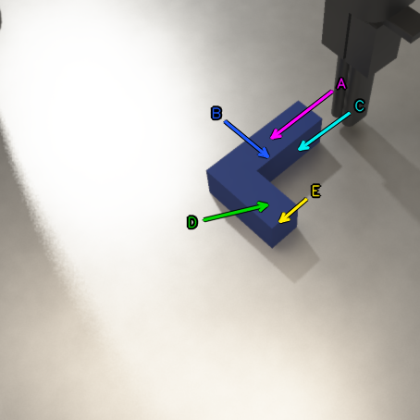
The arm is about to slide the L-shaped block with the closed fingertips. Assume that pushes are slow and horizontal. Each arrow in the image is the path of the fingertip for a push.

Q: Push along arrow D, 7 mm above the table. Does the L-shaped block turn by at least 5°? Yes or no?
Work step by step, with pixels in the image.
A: The push goes from (204, 219) to (266, 205).
In the image, it goes mostly right.
The center of mass is at (265, 171). Projected to the push's height, it's at (265, 176).
The push's line passes below the center of mass.
Pushing right, below the center of mass, turns it counterclockwise.
Answer: Yes
